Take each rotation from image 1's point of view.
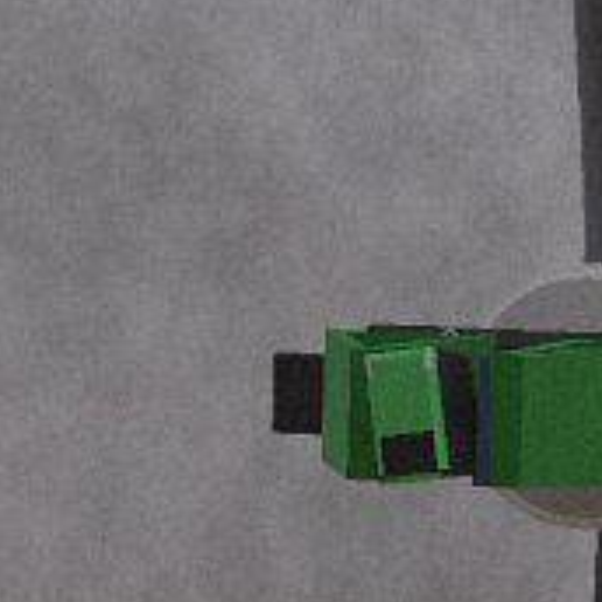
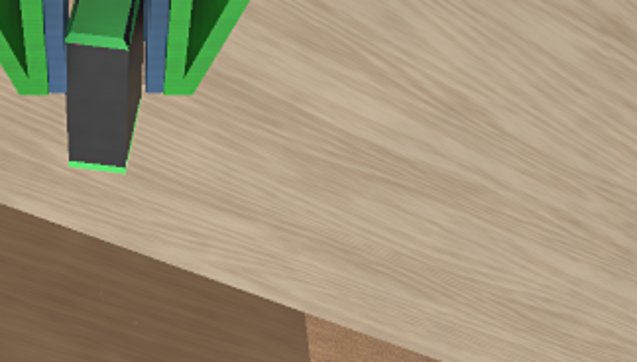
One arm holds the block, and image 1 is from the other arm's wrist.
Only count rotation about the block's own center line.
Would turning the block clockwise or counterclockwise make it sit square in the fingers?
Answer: Clockwise
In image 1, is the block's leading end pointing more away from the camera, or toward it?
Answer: Toward
